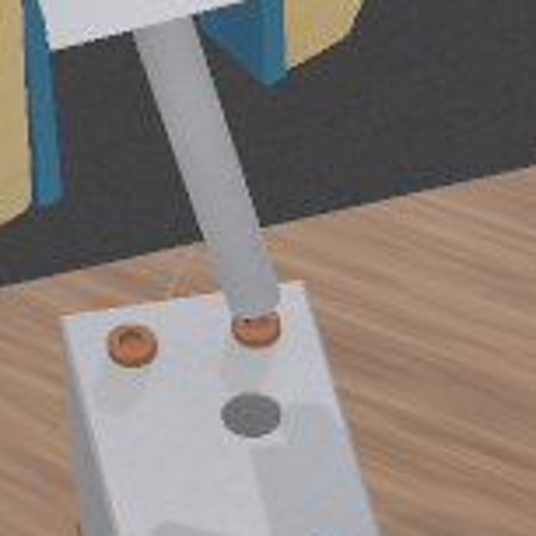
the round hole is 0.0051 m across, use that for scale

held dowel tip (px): (253, 296)
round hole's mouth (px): (251, 414)
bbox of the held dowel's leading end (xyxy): [226, 273, 280, 318]
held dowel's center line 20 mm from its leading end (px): (205, 155)
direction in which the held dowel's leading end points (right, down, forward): [0.01, 0.45, 0.89]
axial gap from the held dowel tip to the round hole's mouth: 1.54 cm
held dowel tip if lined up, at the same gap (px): (246, 297)
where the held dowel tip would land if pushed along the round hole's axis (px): (257, 413)
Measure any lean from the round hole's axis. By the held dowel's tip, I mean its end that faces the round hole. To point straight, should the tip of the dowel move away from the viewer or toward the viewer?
toward
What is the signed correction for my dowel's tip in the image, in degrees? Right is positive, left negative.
-9°
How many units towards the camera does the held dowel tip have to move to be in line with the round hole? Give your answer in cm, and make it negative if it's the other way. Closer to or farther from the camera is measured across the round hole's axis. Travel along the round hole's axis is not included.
0.01
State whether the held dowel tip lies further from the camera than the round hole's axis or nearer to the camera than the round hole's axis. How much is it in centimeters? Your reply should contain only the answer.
0.01 cm further
